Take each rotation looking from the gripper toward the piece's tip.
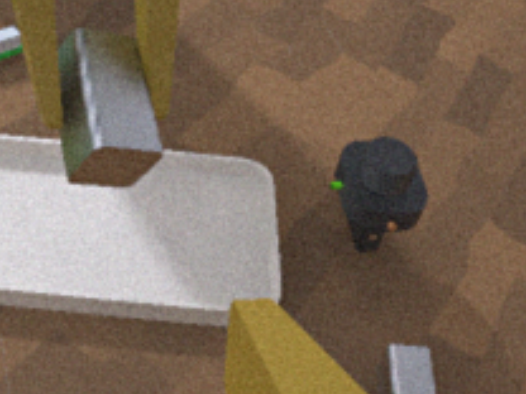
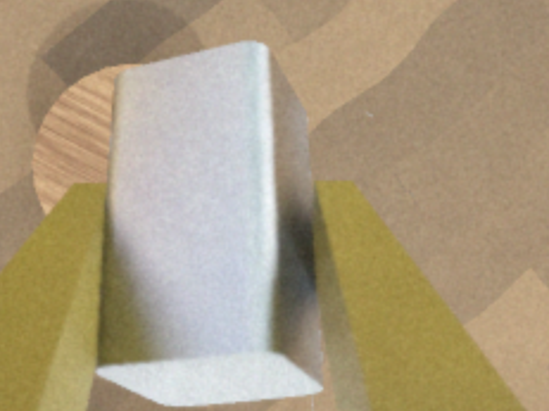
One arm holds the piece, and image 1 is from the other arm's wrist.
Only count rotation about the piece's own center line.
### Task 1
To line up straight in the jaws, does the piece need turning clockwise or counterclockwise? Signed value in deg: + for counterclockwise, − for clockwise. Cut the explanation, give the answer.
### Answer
-21
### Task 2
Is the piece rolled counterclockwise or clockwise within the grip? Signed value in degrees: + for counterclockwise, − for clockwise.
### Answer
21
